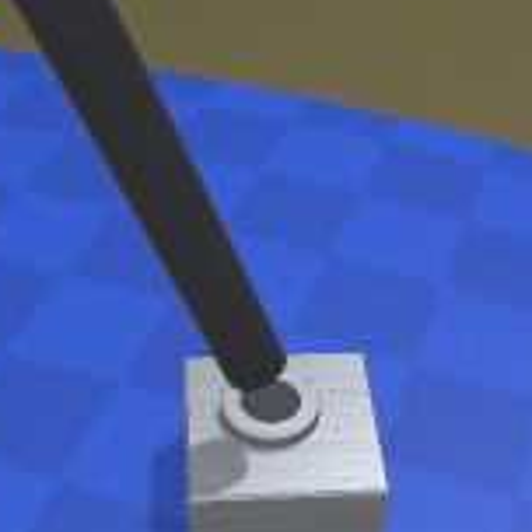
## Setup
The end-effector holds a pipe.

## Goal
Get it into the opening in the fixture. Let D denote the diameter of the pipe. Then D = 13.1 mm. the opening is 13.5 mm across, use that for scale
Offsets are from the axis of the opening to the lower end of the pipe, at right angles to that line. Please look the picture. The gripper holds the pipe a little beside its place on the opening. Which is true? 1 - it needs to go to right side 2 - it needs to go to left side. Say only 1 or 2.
1

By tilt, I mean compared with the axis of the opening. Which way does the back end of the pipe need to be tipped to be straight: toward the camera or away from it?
The back end needs to be tipped away from the camera.

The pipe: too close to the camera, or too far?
Too close

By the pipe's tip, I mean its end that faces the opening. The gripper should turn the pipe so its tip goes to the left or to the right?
So the tip goes to the left.

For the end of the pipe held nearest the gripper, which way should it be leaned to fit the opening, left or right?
right

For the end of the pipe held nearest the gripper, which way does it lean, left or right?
left
